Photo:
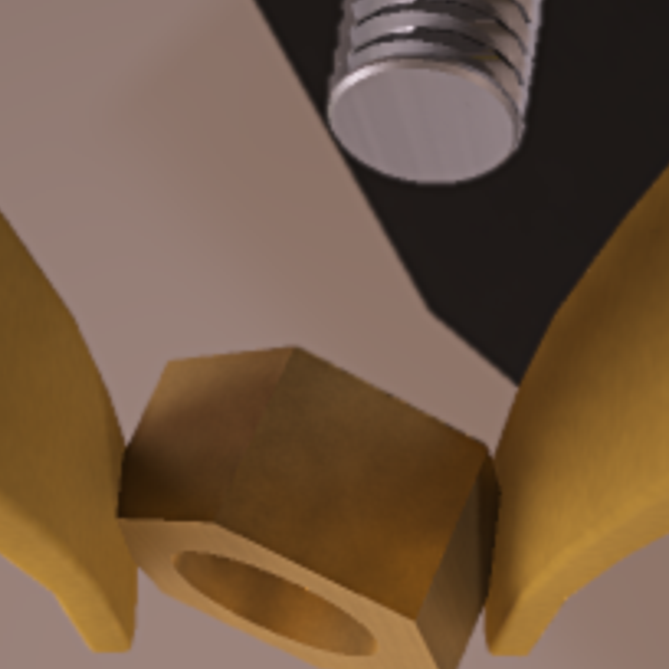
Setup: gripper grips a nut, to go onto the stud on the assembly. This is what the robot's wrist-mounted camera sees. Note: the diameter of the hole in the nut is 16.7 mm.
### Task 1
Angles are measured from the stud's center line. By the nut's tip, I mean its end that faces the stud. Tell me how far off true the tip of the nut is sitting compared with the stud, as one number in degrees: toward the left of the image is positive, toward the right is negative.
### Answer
-14°
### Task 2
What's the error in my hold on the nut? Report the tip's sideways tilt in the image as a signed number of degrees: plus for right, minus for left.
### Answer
14°
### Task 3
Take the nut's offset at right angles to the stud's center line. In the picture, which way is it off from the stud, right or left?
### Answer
left
